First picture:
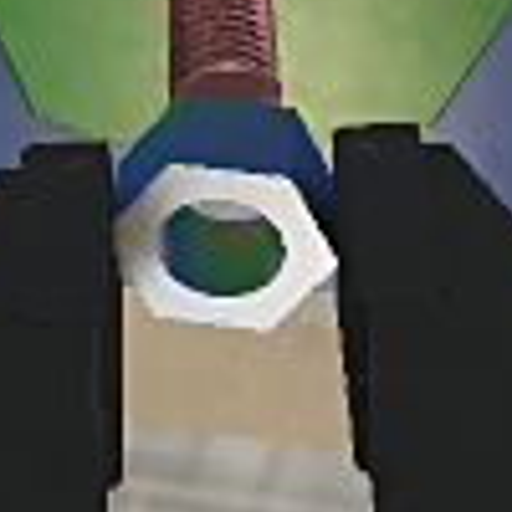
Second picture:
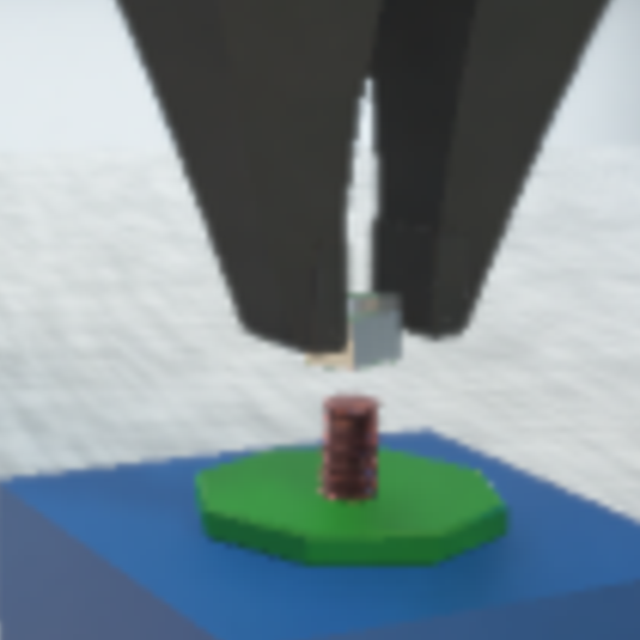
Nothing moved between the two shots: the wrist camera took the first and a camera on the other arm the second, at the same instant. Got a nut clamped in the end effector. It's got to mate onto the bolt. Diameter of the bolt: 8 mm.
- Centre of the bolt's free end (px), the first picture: [226, 110]
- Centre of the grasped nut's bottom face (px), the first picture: [229, 173]
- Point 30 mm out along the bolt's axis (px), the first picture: [247, 477]
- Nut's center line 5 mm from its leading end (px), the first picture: [223, 228]
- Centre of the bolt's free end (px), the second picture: [352, 400]
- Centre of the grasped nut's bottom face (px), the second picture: [353, 355]
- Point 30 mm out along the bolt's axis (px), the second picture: [361, 178]
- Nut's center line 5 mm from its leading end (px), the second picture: [351, 319]
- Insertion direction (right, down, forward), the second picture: [-0.03, 0.97, 0.25]
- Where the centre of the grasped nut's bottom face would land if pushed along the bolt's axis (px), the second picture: [351, 400]
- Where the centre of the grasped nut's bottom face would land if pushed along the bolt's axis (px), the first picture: [226, 110]
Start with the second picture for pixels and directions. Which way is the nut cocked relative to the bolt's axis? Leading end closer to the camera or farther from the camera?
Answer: Farther
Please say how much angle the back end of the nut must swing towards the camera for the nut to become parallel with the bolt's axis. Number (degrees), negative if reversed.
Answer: -4
